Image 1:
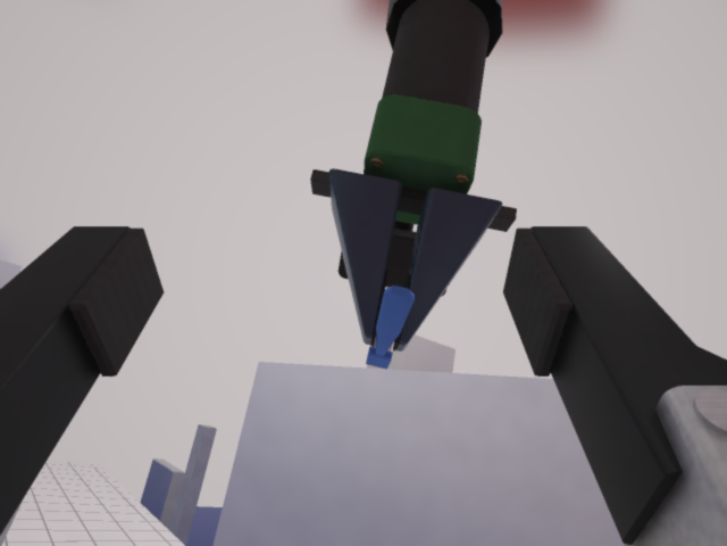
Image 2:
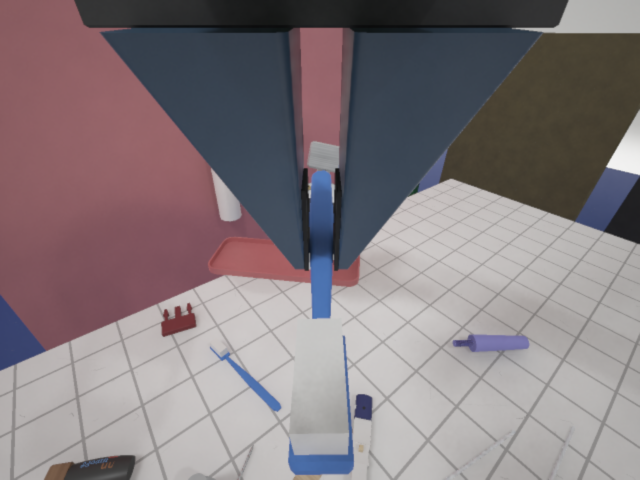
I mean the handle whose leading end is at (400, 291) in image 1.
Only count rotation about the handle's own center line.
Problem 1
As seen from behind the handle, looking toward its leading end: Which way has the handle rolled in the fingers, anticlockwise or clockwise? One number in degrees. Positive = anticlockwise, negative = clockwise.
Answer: 2
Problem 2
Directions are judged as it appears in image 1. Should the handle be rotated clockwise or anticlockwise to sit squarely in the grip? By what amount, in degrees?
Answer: anticlockwise, 2°
